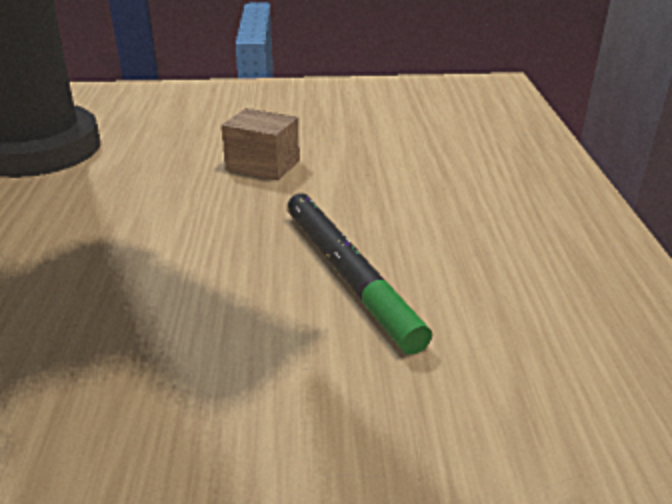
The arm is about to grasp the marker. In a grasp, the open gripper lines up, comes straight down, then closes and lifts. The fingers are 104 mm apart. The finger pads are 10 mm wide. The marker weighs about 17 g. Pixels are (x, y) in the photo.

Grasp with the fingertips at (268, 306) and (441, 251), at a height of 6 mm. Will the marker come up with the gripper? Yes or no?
Yes
